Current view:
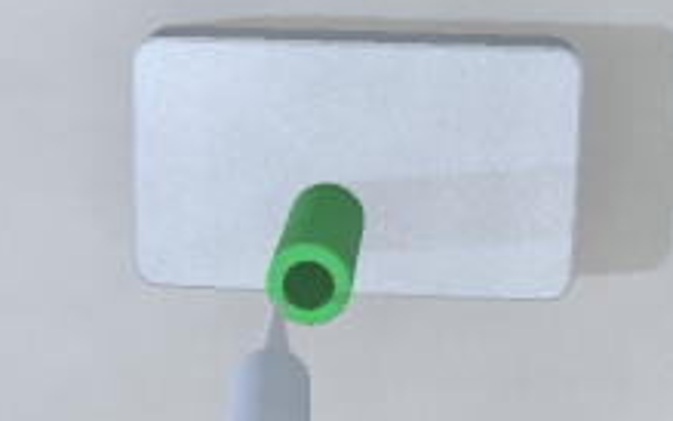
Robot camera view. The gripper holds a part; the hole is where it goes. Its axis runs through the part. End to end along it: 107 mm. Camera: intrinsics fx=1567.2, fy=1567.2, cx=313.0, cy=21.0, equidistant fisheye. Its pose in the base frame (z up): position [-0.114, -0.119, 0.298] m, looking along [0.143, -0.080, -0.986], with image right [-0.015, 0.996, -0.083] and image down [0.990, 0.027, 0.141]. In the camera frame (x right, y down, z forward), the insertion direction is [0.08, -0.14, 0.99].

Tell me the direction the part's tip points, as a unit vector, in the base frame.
[0.00, -0.08, -1.00]

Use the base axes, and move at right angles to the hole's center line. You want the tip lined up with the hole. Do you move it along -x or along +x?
-x

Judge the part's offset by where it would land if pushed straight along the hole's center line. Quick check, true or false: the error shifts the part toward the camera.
False

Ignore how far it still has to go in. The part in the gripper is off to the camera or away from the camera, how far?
Away from the camera, 3 mm.

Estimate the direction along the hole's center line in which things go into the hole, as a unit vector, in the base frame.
[0.00, 0.00, -1.00]

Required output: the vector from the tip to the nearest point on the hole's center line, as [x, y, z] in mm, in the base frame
[-2.4, 4.0, 0.0]

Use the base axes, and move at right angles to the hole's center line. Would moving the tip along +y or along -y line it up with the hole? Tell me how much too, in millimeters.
4 mm +y

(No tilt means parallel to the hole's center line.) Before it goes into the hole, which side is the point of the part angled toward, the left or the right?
It's angled toward the left.

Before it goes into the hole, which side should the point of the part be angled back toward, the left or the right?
It should be angled back toward the right.
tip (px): (278, 301)
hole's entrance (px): (308, 285)
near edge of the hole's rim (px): (315, 261)
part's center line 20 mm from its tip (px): (274, 353)
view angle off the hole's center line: 18 deg
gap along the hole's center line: 0 mm
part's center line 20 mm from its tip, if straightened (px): (260, 352)
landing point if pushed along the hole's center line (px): (278, 300)
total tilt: 5 deg
